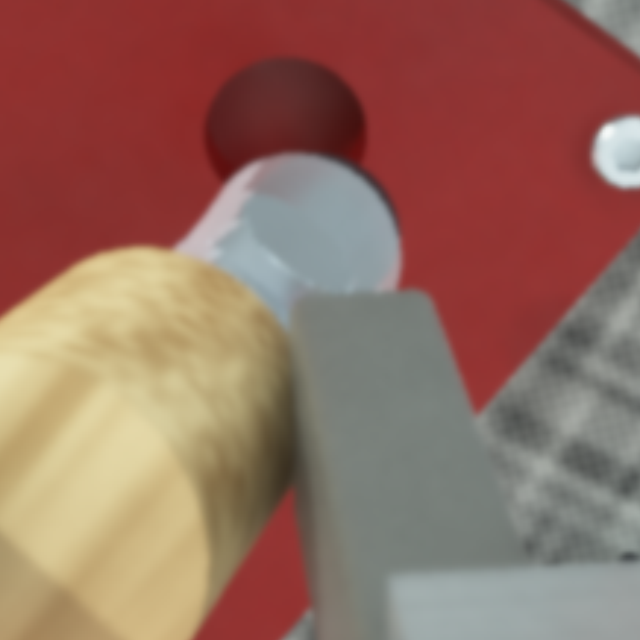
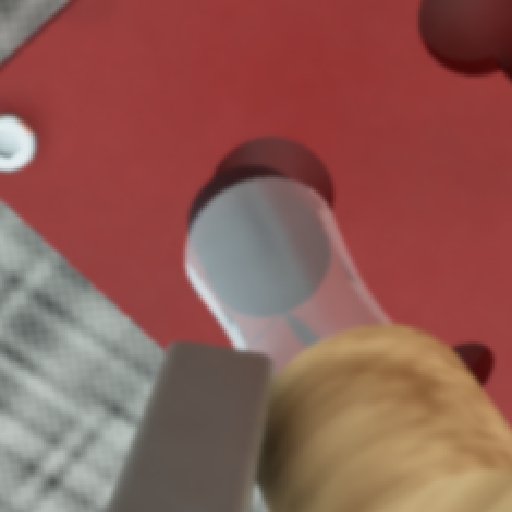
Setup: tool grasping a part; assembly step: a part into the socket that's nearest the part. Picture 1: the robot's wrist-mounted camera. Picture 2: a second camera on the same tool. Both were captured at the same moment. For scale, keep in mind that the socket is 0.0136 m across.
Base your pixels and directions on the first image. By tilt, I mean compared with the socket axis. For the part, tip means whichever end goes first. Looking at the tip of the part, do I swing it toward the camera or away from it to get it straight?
Toward

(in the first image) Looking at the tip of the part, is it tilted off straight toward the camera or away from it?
Away

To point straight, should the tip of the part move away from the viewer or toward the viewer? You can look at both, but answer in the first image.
toward

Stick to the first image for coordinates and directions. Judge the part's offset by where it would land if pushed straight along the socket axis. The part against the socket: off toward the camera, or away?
away

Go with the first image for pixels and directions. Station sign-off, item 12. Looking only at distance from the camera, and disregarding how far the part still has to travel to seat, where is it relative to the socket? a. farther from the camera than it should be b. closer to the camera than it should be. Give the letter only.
a

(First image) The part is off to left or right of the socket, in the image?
Right

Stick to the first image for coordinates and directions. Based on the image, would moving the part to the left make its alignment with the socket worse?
No

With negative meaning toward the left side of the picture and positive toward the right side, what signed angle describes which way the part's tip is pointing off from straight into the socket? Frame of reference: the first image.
+16°
